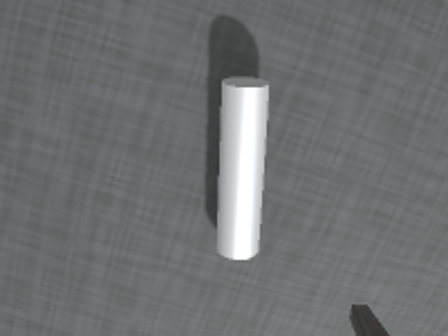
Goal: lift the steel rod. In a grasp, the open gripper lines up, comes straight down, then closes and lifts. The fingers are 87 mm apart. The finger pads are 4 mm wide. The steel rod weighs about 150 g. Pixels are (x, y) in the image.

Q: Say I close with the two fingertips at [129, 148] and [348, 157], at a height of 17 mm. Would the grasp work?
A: No
